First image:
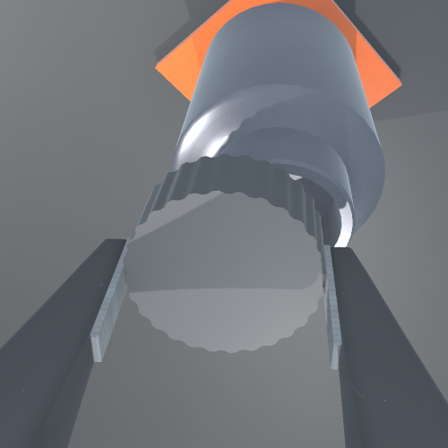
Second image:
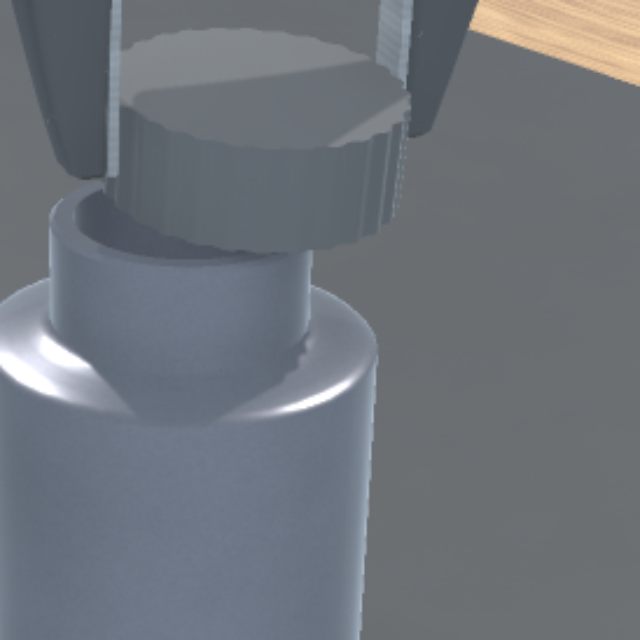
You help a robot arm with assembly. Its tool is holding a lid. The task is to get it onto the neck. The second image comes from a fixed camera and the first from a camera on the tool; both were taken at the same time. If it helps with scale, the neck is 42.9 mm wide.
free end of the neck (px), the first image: [278, 225]
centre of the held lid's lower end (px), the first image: [231, 233]
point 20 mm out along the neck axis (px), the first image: [277, 279]
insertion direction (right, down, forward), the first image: [0.00, -0.46, 0.89]
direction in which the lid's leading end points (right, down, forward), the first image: [0.01, -0.39, 0.92]
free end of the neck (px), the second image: [181, 217]
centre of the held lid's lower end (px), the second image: [250, 186]
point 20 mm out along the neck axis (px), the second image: [183, 97]
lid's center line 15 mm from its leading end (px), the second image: [257, 99]
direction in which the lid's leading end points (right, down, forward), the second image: [-0.10, 0.80, 0.59]
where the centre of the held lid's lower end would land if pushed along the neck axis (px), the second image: [250, 206]
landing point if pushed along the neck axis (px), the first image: [232, 225]
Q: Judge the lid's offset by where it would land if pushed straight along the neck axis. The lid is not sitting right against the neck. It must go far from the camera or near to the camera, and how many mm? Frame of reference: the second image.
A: Near to the camera, by 5.6 mm.
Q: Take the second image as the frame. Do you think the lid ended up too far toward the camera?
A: No
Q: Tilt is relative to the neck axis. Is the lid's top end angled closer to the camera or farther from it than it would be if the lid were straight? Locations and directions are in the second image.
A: It's angled closer to the camera.
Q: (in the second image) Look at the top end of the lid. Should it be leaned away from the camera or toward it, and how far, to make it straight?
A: Away from the camera, 4 degrees
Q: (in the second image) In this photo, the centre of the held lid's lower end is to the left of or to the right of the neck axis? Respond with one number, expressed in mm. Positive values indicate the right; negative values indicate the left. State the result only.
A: 11.2
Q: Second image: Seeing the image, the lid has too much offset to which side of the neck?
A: The right
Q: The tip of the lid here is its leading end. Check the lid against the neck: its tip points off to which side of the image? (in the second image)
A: Left
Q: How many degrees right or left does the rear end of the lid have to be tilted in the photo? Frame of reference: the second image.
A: 3° left.
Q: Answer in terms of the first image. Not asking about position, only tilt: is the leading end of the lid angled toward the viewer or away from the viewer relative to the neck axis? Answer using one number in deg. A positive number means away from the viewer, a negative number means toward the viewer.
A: 4
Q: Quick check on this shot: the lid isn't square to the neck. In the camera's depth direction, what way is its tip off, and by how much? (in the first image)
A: Away from the camera, 4°
